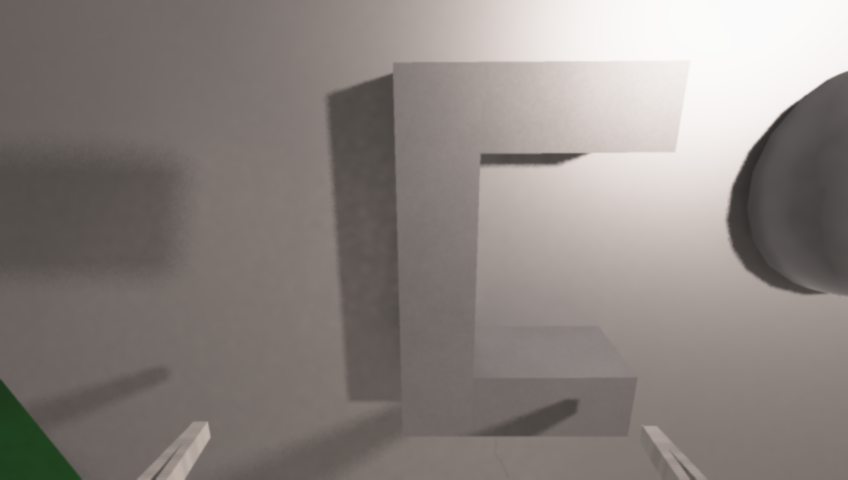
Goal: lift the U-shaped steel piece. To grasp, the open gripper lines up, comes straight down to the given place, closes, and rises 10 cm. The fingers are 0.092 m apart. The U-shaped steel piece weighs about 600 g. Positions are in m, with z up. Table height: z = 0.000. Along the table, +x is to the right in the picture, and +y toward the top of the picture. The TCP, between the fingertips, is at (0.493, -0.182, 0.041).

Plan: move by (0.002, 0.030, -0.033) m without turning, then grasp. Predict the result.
It's held firmly, and lifts cleanly.
